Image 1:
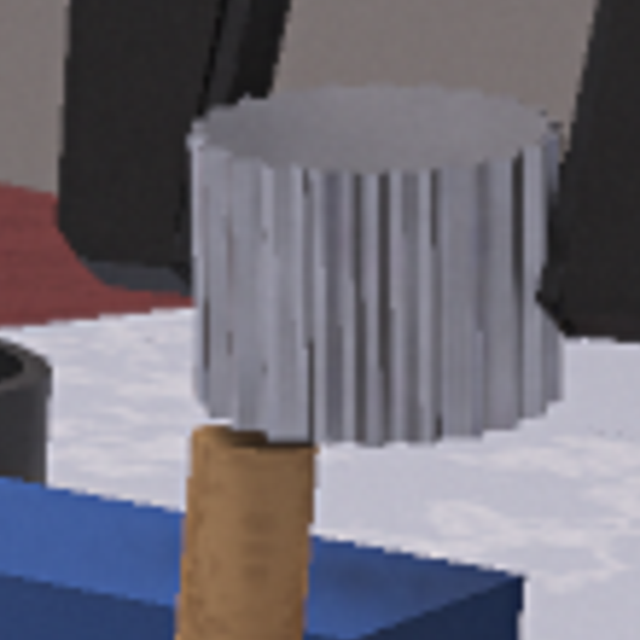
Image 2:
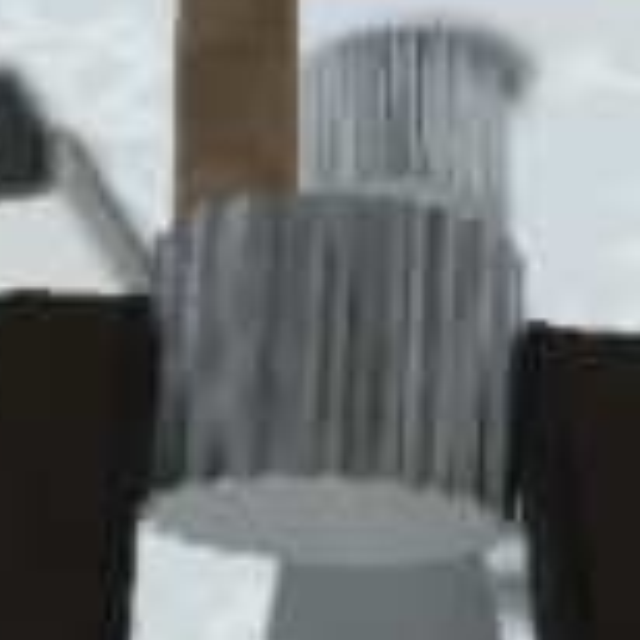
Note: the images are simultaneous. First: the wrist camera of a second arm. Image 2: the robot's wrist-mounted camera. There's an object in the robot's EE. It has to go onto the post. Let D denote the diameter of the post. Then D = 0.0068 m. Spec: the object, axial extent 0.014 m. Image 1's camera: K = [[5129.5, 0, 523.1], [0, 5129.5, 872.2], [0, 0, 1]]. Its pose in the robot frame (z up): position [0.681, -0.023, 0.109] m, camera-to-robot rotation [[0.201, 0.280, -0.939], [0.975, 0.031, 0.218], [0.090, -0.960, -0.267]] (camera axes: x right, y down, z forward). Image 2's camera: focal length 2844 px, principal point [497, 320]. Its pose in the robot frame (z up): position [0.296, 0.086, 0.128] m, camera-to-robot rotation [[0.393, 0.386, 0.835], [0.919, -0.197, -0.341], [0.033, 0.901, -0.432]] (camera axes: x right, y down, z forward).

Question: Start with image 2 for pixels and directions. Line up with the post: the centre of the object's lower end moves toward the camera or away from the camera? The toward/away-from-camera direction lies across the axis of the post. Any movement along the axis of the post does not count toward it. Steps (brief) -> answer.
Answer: Image 2: leading end at [341, 255], post at [235, 239]
Image 1: leading end at [379, 393], post at [255, 436]
Let g be the gap along the axis, d the offset away from image 2's camera, and s the offset to the right in image 2
s ≈ 5.6 mm
In image 2 it looks 0.7 mm out along the axis: 0.89 g + 0.46 d - 0.01 s = 0.7
In image 1 it looks 2.9 mm out along the axis: 0.98 g - 0.18 d - 0.06 s = 2.9
Solving: g = 2.7 mm, d = -3.5 mm
Answer: away

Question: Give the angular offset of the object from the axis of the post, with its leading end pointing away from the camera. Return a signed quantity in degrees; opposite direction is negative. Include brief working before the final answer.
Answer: If it were straight, the object would be seen about 63° from end-on
It's seen about 71° from end-on
Its rear end leans 71 - 63 = 8° away from the camera, so its leading end points toward the camera
Answer: -8

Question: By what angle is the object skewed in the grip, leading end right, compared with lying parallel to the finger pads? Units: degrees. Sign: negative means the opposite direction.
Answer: 0

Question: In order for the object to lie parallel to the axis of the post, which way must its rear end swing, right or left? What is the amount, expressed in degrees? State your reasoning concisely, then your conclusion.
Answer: Leading end at [341, 255]
10 mm back along its center line: [331, 439]
If it were straight, that would be at [342, 430]
The difference has a component of 11.2 px left
At about 19.48 px/mm, that's 11.2 / 19.48 = 0.6 mm
Its rear end leans asin(0.6 / 10) = 3° that way, so its leading end points right
Answer: right, 3°

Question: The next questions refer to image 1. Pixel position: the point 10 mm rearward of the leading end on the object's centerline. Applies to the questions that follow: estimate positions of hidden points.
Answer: [376, 210]

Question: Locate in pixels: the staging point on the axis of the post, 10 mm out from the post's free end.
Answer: [269, 249]

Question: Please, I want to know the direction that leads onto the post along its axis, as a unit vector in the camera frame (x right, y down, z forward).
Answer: [-0.09, 0.96, 0.27]

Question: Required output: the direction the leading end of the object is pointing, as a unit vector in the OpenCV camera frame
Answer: [0.00, 0.93, 0.38]

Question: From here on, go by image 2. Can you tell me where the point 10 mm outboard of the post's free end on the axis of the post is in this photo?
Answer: [233, 410]

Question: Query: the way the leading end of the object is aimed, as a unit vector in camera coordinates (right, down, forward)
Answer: [0.03, -0.95, 0.31]

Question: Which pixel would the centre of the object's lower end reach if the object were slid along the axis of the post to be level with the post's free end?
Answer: [340, 210]

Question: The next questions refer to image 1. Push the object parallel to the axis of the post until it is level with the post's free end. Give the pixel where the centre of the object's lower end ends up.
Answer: [375, 441]

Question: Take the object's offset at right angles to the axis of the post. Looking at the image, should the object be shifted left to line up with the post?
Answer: Yes

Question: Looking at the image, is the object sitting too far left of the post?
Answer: No
